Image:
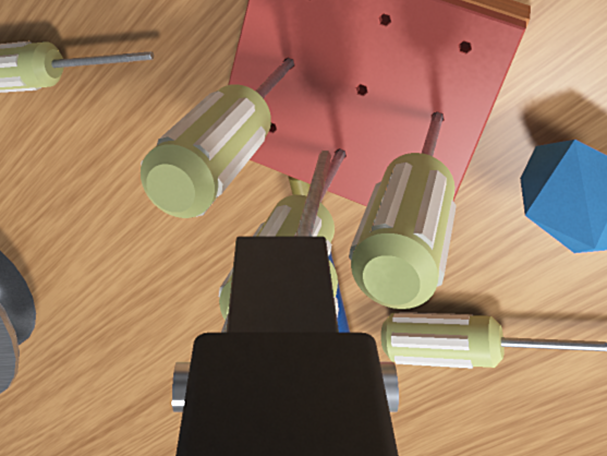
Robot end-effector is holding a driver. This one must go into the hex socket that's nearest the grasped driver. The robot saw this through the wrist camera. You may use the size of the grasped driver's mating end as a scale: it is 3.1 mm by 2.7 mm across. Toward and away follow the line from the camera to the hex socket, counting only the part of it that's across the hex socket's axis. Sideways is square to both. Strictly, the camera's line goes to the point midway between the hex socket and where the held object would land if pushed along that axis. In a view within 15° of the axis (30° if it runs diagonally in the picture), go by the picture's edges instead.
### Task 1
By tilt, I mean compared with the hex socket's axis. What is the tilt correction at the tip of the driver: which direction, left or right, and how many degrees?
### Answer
Right, 7.6°

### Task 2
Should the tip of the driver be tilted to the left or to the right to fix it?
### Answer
The tip should be tilted to the right.

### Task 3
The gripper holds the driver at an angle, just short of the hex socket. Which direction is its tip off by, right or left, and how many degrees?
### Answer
Left, 7.6 degrees

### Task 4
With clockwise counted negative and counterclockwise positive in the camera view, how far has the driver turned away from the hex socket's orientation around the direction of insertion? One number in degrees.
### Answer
+14.6°

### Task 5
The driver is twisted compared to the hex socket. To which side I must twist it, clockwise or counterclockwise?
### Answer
Clockwise

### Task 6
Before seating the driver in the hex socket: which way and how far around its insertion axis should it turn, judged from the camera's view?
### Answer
clockwise 14.6°

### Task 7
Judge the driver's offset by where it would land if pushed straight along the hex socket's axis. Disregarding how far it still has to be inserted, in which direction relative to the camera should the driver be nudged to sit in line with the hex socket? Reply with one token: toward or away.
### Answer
toward

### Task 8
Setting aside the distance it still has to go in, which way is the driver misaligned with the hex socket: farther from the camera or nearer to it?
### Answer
Farther
